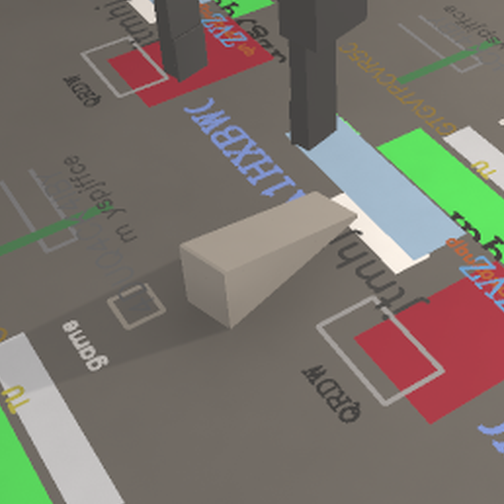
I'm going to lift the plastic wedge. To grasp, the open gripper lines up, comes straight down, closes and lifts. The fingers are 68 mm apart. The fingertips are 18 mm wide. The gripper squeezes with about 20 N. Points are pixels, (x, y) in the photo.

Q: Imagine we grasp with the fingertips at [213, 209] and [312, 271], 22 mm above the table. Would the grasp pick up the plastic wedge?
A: Yes
